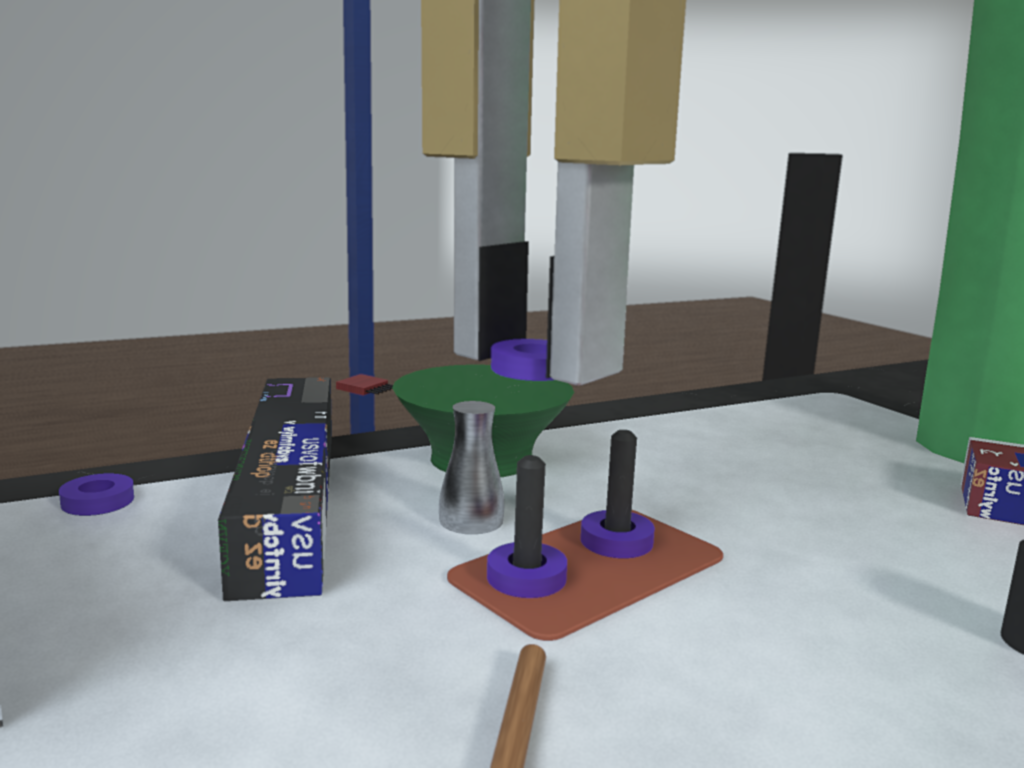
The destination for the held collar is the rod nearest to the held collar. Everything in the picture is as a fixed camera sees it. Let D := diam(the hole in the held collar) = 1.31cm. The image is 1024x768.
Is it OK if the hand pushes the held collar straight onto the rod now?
Yes. It's lined up and straight, so slide it straight on.
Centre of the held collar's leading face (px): (533, 369)
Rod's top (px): (531, 457)
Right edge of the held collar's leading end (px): (576, 371)
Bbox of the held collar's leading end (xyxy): [491, 359, 575, 381]
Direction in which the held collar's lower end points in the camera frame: [-0.03, 0.97, 0.26]
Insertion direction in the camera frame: [-0.03, 0.96, 0.26]
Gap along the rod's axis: 29.0 mm
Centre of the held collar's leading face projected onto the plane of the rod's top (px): (529, 457)
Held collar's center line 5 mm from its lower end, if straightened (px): (534, 354)
